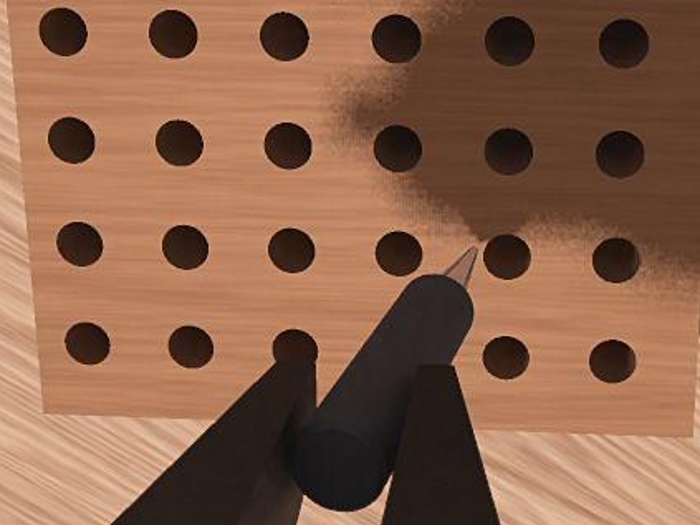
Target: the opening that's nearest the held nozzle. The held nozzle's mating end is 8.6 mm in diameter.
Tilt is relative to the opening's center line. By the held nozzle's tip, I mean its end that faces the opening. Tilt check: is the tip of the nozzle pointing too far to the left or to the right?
right
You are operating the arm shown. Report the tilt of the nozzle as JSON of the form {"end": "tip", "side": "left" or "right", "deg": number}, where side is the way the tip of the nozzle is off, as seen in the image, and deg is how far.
{"end": "tip", "side": "right", "deg": 7}
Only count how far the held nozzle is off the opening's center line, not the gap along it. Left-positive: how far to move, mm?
-7.2 mm
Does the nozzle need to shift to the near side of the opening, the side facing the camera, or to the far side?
far
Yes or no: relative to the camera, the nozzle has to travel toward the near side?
No
